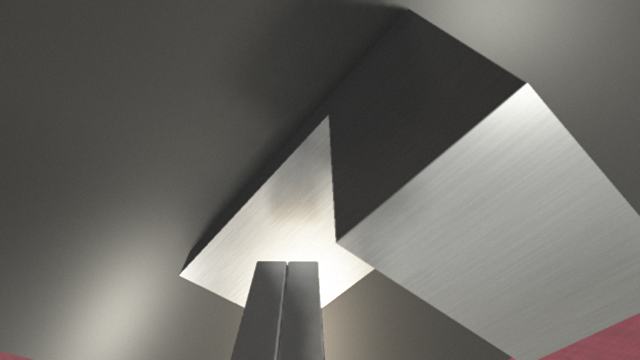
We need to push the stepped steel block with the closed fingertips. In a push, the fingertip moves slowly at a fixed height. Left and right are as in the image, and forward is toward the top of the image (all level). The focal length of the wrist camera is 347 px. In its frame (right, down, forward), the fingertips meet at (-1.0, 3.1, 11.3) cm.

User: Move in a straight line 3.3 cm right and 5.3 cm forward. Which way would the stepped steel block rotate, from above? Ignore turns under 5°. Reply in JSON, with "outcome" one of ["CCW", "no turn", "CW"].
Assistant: {"outcome": "CW"}

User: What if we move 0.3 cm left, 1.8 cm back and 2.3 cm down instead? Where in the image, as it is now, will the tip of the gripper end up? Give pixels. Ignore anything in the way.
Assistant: (286, 262)
